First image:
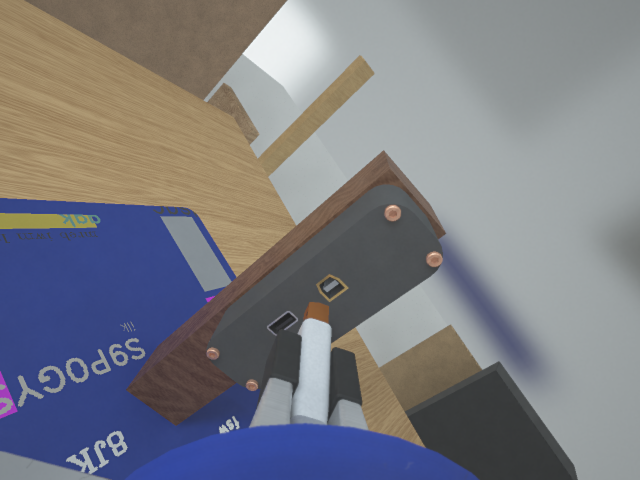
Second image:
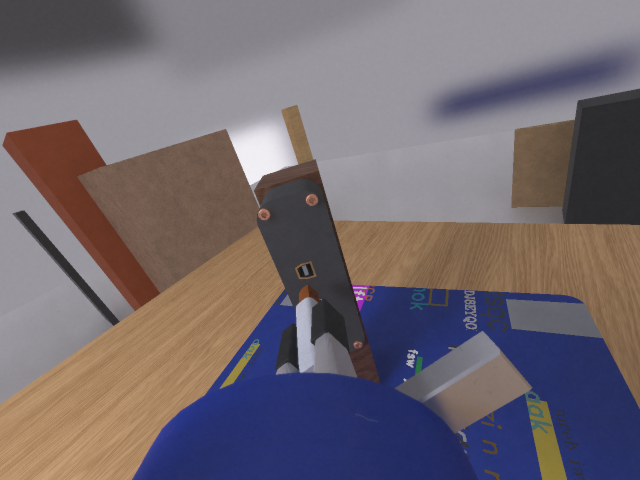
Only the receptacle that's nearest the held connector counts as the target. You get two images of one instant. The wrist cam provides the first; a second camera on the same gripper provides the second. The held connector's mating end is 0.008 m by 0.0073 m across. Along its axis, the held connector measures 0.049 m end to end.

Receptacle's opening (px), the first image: (330, 287)
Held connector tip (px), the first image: (316, 310)
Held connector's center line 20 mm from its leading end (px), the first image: (312, 349)
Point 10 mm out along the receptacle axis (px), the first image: (329, 301)
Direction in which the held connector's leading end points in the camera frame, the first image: [0.05, -0.45, 0.89]
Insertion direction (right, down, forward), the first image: [0.09, -0.42, 0.90]
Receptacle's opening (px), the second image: (305, 271)
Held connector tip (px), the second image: (307, 292)
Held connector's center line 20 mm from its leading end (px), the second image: (310, 319)
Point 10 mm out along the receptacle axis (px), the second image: (305, 281)
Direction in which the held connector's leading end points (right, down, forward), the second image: [-0.11, -0.42, 0.90]
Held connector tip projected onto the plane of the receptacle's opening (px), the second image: (307, 279)
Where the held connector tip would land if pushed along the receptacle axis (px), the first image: (318, 294)
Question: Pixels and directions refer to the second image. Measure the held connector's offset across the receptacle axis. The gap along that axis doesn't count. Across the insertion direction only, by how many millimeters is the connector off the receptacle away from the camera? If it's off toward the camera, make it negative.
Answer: +6 mm
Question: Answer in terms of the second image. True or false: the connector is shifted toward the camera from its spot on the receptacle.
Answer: False
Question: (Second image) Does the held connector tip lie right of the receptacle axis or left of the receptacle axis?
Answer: Right
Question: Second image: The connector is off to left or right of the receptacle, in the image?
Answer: Right
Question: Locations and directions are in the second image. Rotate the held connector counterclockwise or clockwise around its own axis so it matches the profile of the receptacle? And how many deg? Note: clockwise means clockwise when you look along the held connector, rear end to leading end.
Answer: 26° clockwise
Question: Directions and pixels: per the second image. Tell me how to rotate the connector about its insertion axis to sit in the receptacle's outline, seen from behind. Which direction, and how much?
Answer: Clockwise, 26 degrees
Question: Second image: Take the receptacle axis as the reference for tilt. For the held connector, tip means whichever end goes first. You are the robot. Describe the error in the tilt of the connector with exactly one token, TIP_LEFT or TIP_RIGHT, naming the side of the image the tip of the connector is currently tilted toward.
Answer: TIP_LEFT
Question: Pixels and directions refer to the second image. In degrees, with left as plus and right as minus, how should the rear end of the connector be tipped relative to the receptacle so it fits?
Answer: +3°
